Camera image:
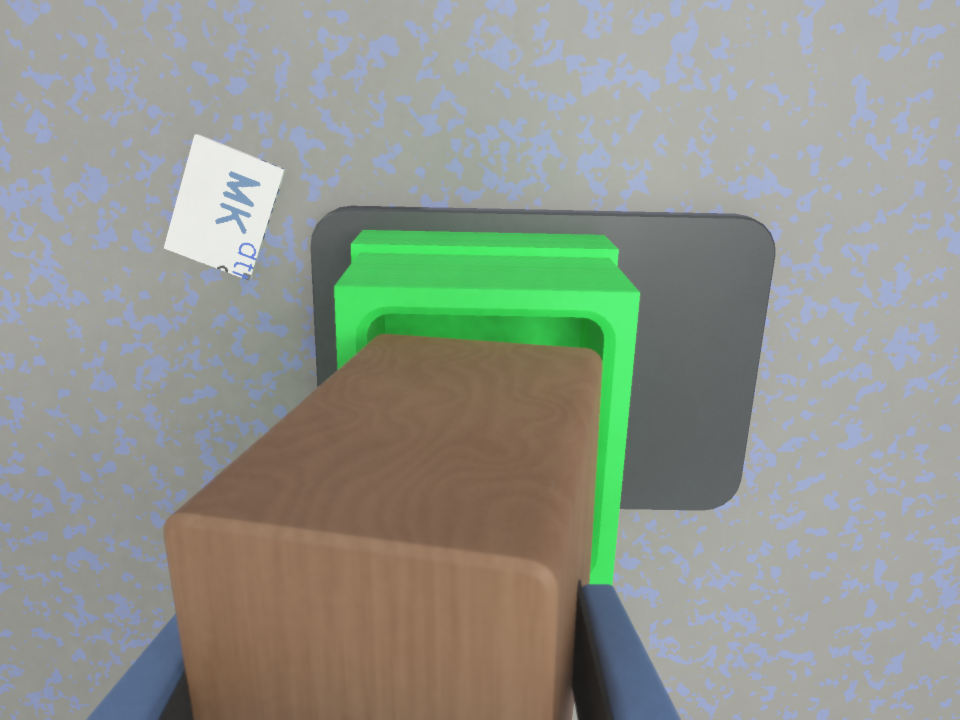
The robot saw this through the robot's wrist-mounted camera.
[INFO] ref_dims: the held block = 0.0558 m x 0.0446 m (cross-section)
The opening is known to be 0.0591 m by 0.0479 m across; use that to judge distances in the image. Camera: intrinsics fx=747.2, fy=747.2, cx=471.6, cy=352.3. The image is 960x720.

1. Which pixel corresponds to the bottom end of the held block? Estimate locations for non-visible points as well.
(483, 471)
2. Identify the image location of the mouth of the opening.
(482, 453)
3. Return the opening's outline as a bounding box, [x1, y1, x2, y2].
[365, 315, 607, 576]
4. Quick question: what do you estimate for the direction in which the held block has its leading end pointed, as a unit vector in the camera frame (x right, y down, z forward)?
[0.23, -0.32, 0.92]
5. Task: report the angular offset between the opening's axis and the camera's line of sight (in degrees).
26 degrees
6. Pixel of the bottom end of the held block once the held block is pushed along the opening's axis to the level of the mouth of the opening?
(482, 454)
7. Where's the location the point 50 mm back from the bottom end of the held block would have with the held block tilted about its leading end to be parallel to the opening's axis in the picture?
(488, 643)
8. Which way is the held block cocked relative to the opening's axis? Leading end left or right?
Right
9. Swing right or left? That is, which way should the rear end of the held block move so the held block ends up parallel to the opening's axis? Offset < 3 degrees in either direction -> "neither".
Right
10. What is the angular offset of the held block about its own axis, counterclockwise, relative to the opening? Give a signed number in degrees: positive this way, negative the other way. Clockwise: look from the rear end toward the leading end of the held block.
1
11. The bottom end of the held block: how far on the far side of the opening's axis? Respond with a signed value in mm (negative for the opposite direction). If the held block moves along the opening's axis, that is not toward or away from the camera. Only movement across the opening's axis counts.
0.2
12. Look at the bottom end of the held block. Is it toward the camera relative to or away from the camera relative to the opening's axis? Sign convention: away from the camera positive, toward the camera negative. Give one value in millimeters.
0.2
